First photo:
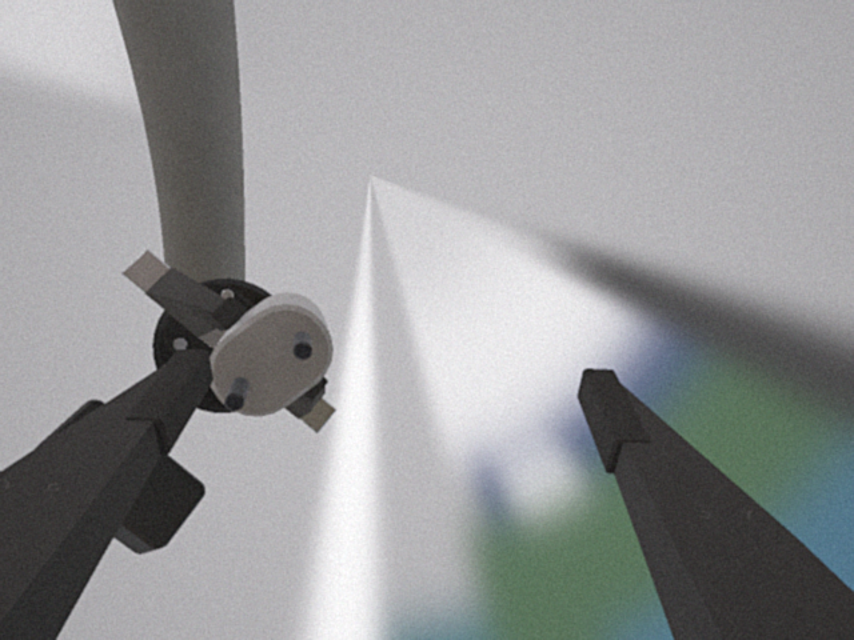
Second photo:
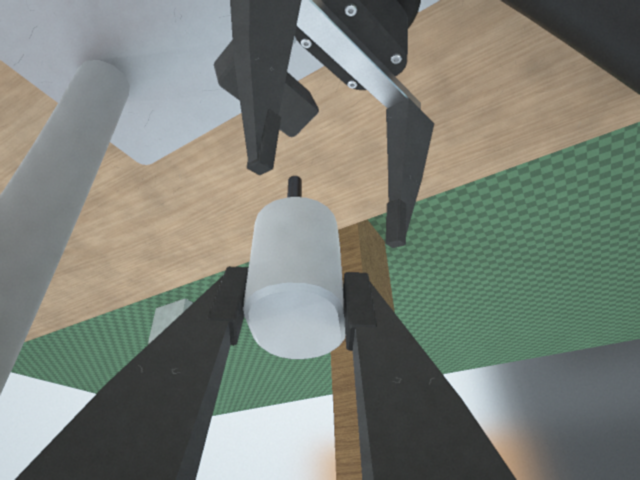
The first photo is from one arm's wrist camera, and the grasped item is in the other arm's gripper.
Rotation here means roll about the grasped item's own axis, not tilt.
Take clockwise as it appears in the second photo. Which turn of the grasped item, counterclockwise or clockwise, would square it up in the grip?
Clockwise
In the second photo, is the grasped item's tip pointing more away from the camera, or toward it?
Away
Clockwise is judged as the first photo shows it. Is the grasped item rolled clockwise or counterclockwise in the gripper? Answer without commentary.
Clockwise
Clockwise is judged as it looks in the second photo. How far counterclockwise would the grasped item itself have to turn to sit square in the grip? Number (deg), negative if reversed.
-9
